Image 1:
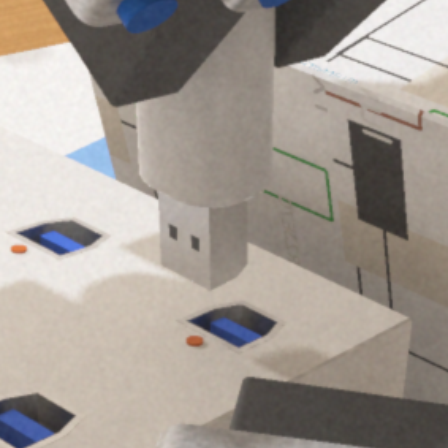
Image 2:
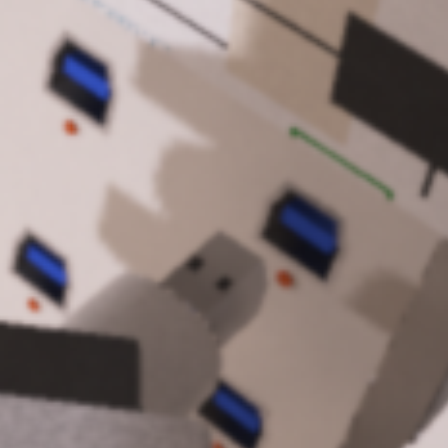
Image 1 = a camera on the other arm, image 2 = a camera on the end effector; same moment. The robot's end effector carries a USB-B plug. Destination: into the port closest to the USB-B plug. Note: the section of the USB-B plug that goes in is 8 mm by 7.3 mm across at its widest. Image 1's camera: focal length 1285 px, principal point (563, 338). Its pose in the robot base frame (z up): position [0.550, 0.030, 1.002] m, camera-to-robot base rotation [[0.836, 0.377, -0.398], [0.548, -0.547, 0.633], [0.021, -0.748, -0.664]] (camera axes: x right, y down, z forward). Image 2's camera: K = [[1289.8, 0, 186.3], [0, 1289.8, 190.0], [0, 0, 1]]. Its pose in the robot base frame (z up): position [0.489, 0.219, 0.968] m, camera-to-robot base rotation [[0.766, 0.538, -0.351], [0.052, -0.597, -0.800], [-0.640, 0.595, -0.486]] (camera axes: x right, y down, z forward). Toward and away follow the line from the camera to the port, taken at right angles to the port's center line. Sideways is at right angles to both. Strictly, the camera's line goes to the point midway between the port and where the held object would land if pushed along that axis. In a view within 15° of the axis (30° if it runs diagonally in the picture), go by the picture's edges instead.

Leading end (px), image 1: (208, 268)
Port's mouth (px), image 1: (236, 323)
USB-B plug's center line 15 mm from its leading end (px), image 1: (206, 155)
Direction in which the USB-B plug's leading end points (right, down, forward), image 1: [-0.14, 0.82, 0.55]
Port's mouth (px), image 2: (303, 232)
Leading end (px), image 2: (236, 266)
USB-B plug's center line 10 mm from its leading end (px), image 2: (177, 321)
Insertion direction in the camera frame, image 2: [0.60, -0.42, 0.68]
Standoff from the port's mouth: 7.4 mm
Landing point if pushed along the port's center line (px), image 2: (276, 234)
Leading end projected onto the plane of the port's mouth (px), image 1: (206, 322)

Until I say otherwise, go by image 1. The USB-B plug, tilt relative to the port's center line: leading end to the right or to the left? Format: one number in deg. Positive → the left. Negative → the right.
-2.5

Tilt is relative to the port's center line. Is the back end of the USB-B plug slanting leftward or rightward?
It slants leftward.

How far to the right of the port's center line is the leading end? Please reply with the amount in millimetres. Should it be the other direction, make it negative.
-3.5

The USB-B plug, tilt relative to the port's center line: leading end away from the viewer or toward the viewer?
Away

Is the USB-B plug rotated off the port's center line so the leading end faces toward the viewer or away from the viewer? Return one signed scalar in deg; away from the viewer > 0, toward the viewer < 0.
4.8

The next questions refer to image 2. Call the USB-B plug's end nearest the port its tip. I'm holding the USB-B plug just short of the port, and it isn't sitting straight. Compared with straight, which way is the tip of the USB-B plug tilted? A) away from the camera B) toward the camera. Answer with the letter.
B

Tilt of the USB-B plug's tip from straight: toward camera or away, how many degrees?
Toward, 4.2°

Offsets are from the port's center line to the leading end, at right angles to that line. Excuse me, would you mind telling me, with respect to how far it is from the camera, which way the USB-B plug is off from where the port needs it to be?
Too far from the camera

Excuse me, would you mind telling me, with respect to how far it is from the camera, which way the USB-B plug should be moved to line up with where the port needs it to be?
Nearer the camera
